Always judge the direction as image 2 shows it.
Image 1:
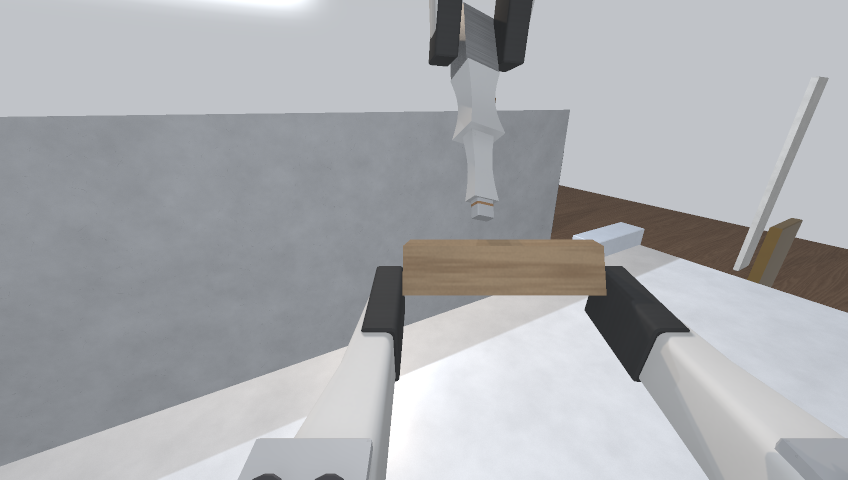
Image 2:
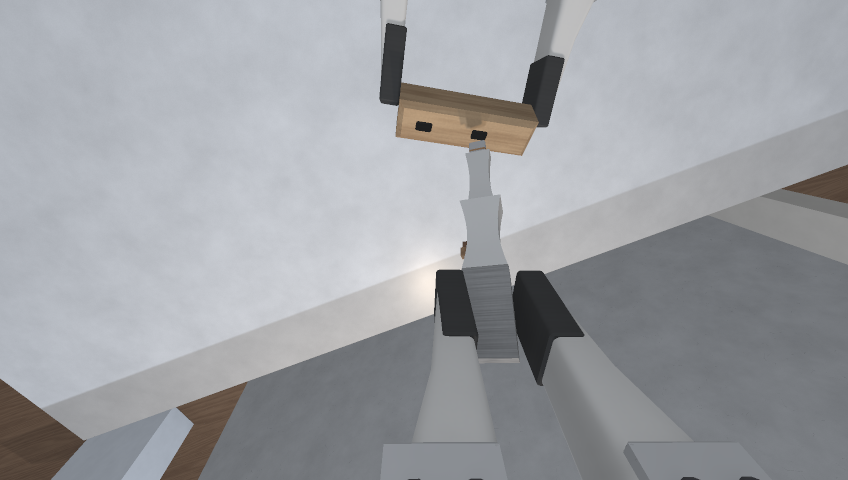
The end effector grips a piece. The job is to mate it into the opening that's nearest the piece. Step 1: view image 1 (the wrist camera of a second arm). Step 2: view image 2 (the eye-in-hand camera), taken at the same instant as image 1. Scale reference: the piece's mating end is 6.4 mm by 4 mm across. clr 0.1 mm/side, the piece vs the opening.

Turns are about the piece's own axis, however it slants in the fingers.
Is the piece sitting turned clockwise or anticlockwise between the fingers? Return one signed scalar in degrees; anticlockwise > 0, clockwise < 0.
+19
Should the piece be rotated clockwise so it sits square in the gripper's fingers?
Yes
